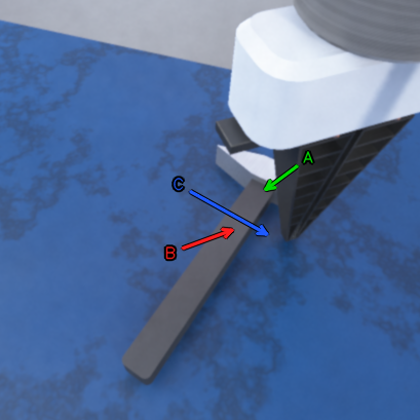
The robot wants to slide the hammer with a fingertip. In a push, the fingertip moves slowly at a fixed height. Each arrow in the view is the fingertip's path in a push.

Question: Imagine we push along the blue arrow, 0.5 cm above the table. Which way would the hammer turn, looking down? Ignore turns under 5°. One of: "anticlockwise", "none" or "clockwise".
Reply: anticlockwise
